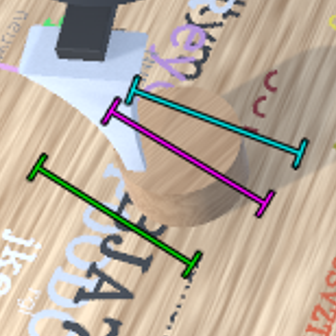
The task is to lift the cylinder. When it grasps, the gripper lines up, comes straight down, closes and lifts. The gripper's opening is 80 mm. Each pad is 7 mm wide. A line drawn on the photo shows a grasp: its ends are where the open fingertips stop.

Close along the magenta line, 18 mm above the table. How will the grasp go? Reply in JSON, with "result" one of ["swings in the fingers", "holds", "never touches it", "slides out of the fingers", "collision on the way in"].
{"result": "holds"}
